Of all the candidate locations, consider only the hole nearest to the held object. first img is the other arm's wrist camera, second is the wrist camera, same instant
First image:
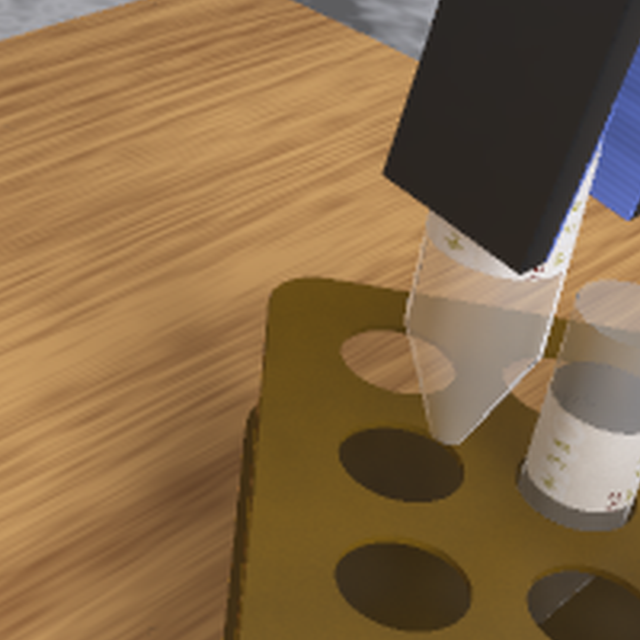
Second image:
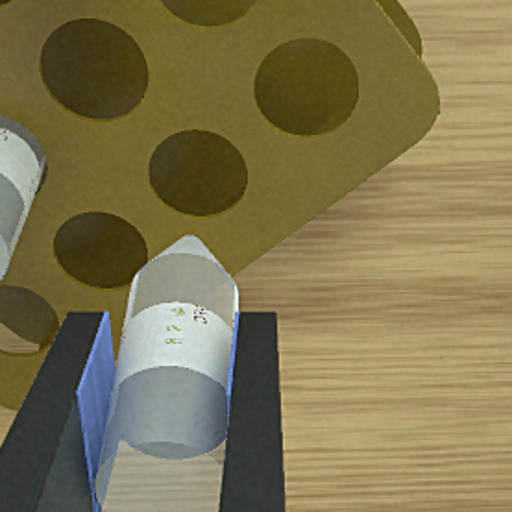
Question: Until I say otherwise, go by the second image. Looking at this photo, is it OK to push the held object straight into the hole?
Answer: Yes. It's lined up and straight, so push it straight in.
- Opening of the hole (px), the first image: (403, 582)
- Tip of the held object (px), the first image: (447, 434)
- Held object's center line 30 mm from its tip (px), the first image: (492, 263)
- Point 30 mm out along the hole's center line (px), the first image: (445, 434)
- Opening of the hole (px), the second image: (197, 176)
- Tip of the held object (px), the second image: (190, 246)
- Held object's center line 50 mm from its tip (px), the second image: (172, 410)
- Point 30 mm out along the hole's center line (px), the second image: (190, 246)
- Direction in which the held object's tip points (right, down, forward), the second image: [-0.03, -0.64, 0.77]
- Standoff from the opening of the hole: 3.0 cm
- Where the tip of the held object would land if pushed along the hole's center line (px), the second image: (197, 175)
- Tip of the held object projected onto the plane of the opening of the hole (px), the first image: (404, 583)
